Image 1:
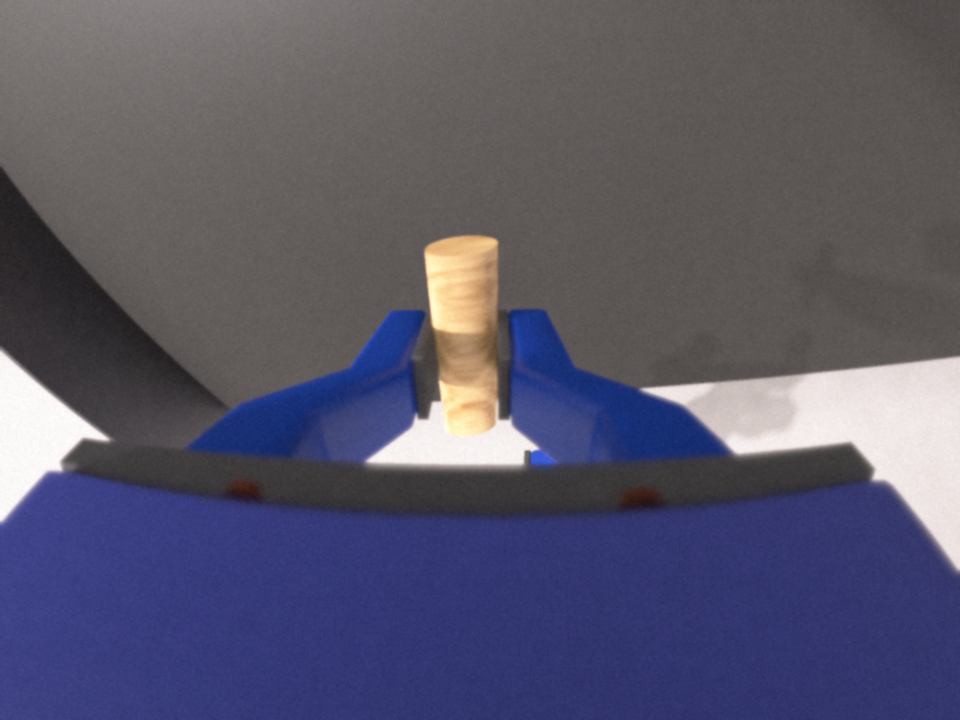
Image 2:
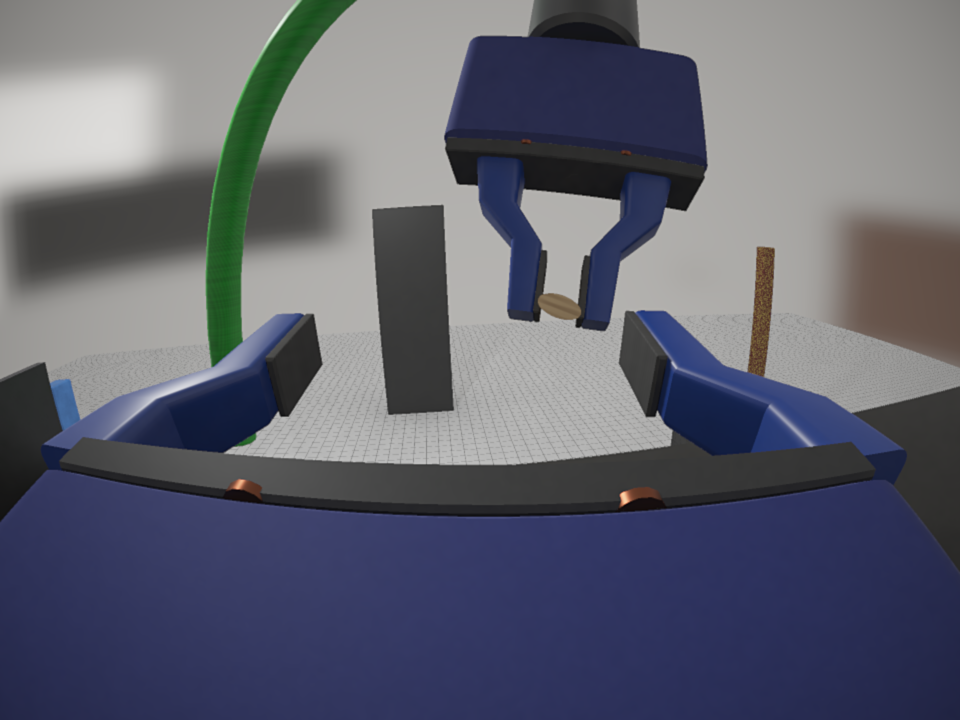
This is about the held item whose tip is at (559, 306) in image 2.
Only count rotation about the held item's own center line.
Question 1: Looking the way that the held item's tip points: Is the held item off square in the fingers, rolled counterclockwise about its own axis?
Yes
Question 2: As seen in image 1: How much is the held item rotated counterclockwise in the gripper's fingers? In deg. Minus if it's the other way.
13
